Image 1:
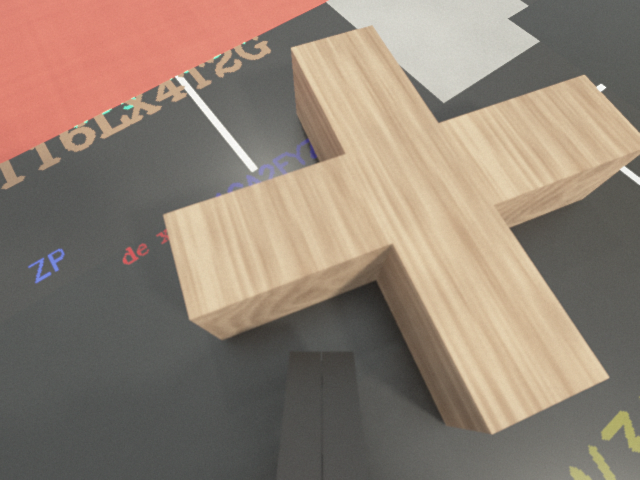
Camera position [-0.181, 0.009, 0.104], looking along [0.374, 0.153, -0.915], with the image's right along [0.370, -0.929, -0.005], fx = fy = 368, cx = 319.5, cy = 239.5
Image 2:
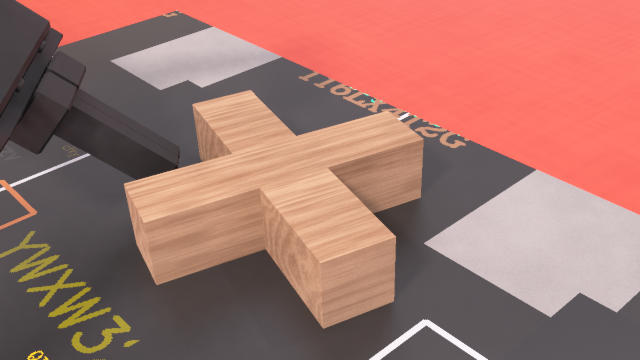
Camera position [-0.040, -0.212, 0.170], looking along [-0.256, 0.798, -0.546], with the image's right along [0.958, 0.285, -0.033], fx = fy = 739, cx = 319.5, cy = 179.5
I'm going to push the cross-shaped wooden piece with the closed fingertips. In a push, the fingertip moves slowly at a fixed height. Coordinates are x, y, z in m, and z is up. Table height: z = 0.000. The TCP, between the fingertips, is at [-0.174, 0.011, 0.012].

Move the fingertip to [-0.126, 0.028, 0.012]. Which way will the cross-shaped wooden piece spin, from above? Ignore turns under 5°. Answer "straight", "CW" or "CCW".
CW

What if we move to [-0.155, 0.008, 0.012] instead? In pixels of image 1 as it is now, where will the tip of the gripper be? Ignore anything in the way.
[359, 299]
